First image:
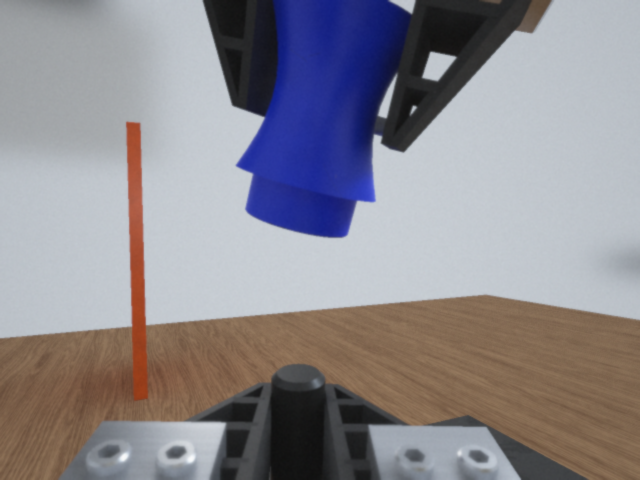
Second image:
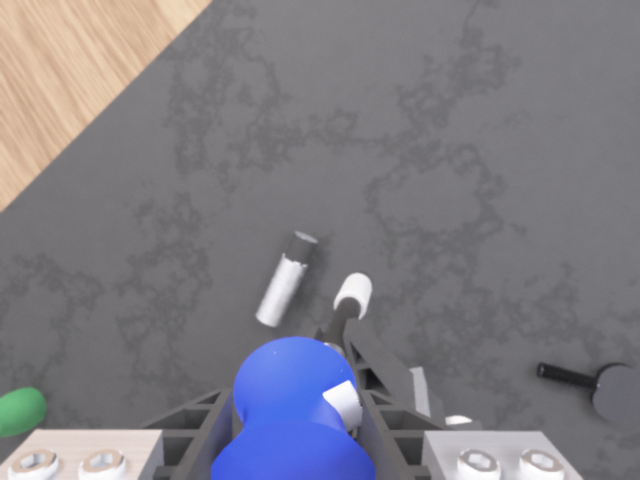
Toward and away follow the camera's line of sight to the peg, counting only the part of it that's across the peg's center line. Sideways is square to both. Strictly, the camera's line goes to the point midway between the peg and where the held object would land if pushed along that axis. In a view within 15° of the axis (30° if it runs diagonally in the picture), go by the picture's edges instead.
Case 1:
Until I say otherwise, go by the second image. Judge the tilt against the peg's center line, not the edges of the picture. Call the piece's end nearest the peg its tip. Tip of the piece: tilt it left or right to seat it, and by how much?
Right by 13°

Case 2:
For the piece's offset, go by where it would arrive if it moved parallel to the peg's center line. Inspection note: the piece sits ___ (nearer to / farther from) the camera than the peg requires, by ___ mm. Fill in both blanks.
Nearer to, 6.7 mm

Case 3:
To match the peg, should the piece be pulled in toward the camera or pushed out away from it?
Pushed out

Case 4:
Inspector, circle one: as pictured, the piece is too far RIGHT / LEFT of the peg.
Left

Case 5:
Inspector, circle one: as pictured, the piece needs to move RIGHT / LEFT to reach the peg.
Right
